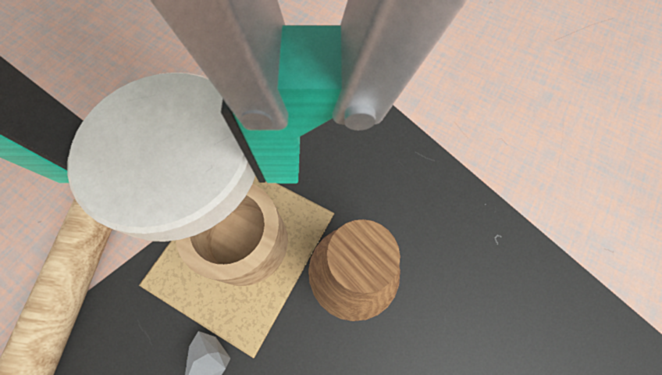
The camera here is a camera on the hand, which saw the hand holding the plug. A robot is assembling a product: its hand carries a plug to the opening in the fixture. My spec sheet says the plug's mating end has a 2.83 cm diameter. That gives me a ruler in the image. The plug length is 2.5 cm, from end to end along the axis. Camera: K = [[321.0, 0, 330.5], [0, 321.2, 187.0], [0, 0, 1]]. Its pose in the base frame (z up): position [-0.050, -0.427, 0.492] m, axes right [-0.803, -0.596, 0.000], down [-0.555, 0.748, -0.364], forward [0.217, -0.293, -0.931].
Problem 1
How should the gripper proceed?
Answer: Shift the plug 3.5 mm left and 2.8 mm down in the image. Then push it straight in.
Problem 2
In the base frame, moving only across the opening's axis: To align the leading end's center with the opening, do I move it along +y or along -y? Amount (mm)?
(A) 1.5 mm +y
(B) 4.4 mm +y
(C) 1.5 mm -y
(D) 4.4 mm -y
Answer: B
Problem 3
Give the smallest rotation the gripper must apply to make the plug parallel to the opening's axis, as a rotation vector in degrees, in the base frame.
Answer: [0, 0, 0]
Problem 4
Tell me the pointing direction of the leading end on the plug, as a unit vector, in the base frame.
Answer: [0.00, 0.00, -1.00]
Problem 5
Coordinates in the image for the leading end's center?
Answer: (202, 185)
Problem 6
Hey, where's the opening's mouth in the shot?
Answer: (227, 226)
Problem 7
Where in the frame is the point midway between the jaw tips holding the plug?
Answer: (181, 160)
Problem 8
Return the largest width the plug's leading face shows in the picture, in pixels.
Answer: 91 px
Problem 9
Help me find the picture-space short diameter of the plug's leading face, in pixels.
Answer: 76 px
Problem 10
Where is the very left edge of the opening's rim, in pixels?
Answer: (190, 226)
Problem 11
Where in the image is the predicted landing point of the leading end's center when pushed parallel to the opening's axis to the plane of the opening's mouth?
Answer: (237, 219)
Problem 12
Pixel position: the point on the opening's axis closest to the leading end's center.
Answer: (188, 194)
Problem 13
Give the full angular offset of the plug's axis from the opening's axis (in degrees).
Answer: 0 degrees
